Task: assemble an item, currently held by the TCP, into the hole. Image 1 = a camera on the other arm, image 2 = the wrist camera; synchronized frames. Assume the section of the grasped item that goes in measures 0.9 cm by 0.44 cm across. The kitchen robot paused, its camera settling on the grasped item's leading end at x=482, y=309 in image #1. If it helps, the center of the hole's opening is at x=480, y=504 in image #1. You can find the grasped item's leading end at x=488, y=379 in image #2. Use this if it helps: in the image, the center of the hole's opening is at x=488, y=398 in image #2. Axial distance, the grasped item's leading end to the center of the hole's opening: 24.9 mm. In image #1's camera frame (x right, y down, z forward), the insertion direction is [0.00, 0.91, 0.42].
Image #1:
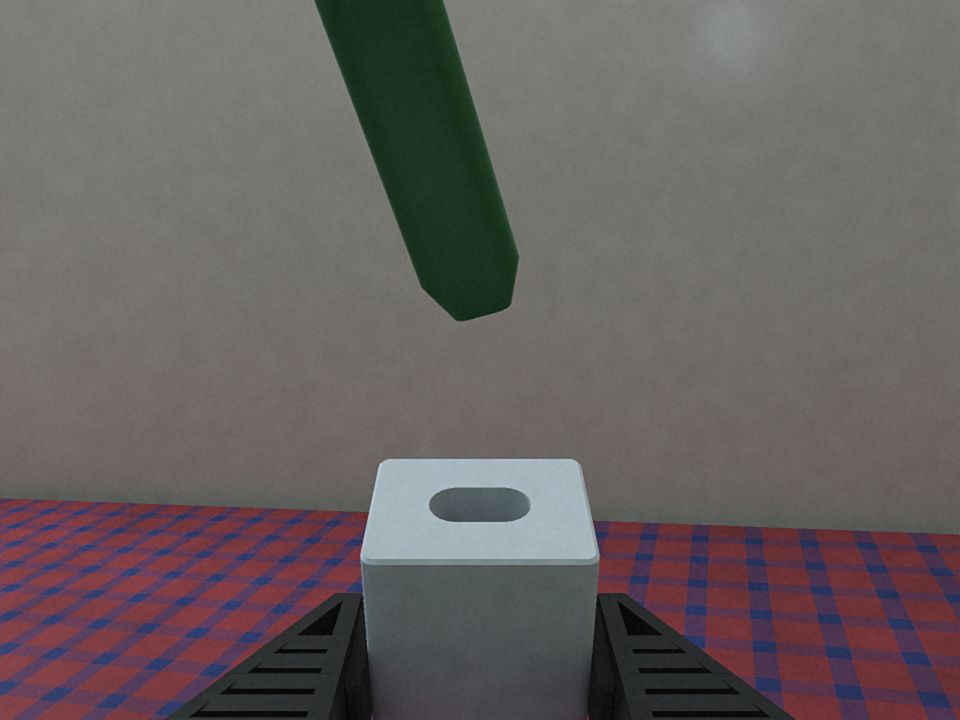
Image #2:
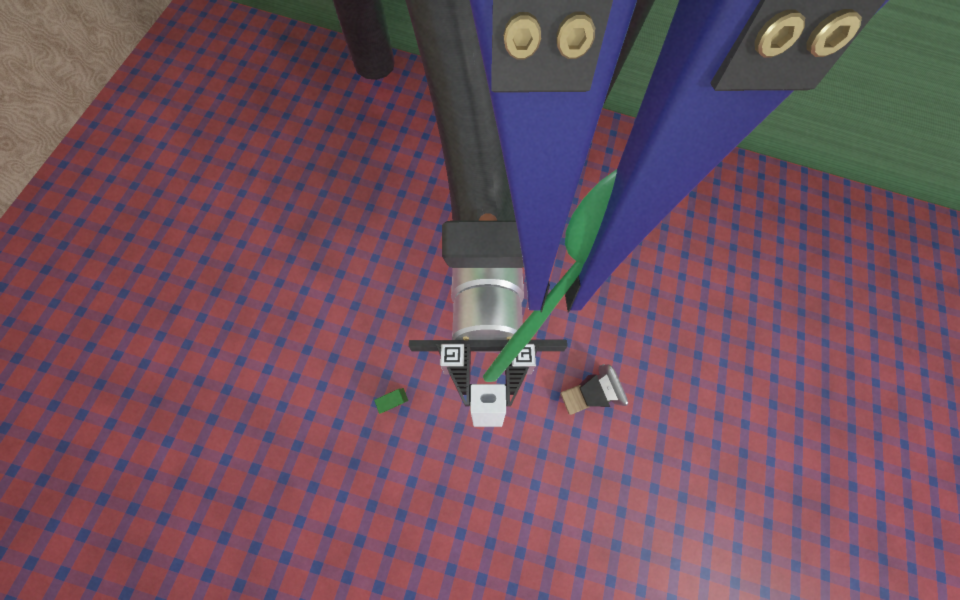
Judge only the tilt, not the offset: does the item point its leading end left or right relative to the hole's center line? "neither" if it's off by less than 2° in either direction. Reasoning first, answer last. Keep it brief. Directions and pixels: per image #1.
Leading end at x=482, y=309
20 mm back along its center line: x=408, y=88
If it were straight, that would be at x=482, y=73
The difference has a component of 73.5 px left
At about 12.8 px/mm, that's 73.5 / 12.8 = 5.7 mm
Its tail end leans asin(5.7 / 20) = 17° that way, so its leading end points right
So: right

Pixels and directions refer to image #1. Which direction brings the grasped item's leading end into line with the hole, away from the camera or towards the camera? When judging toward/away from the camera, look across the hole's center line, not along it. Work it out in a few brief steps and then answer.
Image #1: leading end at x=482, y=309, hole at x=480, y=504
Image #2: leading end at x=488, y=379, hole at x=488, y=398
Let g be the gap along the axis, d the offset away from image #1's camera, and s the offset to the right in image #1
s ≈ 0.2 mm
In image #1 it looks 17.1 mm out along the axis: 0.82 g + 0.58 d = 17.1
In image #2 it looks 11.0 mm out along the axis: 0.23 g - 0.97 d - 0.03 s = 11.0
Solving: g = 24.7 mm, d = -5.5 mm
So: away

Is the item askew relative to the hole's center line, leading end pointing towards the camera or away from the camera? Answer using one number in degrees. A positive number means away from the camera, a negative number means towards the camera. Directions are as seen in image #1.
6
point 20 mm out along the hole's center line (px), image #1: x=480, y=335
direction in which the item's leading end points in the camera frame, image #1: [0.29, 0.82, 0.49]
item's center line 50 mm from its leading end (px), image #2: x=516, y=343
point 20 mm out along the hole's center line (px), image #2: x=488, y=390
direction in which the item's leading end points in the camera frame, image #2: [-0.28, 0.57, 0.77]
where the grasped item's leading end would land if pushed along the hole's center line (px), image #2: x=487, y=390
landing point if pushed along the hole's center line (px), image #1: x=482, y=535

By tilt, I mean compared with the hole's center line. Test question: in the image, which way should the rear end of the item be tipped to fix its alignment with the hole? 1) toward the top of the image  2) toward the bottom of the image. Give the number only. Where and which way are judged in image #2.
2
